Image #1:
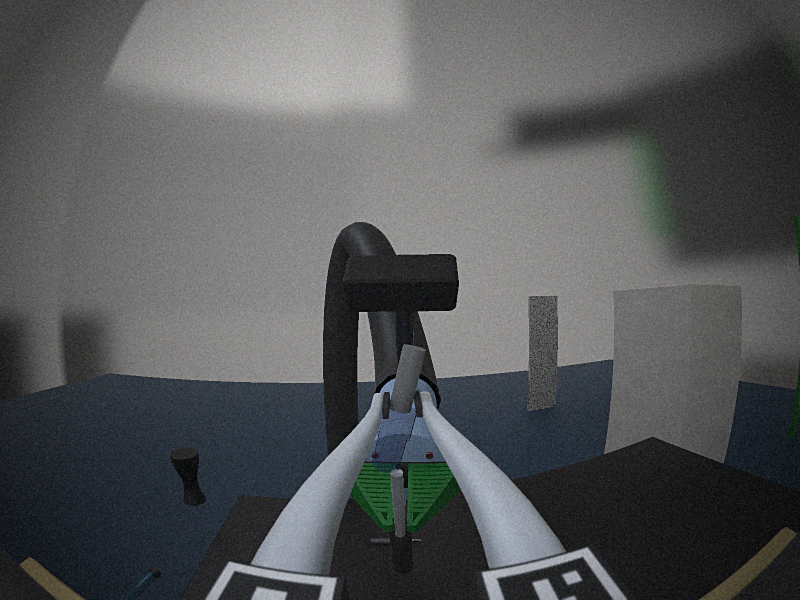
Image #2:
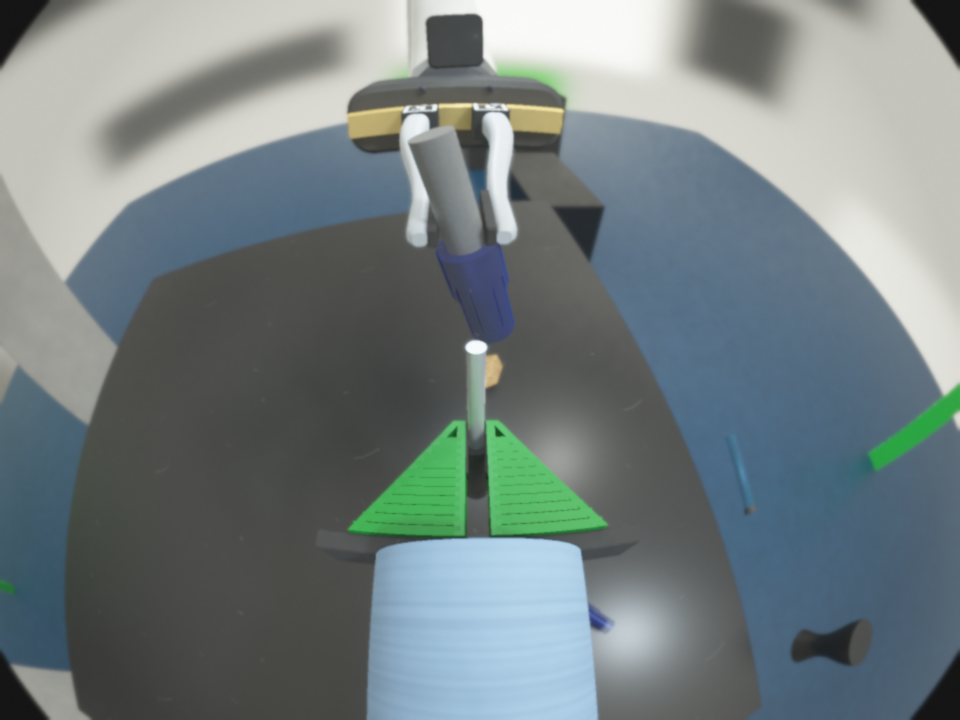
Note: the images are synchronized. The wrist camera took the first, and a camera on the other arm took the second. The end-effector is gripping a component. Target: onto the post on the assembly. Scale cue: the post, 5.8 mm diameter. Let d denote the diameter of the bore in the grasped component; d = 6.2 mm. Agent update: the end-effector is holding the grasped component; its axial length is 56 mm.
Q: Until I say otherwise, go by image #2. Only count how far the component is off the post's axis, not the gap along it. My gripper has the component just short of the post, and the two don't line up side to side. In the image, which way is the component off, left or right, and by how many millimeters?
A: Right, 4.6 mm
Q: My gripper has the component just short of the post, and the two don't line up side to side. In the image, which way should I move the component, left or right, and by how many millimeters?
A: Left, 4.6 mm
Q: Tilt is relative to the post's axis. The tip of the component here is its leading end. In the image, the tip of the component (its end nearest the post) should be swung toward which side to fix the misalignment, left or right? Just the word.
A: left
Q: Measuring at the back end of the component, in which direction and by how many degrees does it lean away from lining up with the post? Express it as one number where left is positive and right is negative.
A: +14°
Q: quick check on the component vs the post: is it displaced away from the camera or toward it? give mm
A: away from the camera, 1.9 mm
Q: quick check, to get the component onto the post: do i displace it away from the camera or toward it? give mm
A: toward the camera, 1.9 mm
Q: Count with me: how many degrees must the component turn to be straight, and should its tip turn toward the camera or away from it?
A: 11 degrees, toward the camera.
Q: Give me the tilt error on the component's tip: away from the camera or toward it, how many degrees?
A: Away from the camera, 11°
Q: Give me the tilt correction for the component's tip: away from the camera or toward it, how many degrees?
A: Toward the camera, 11°
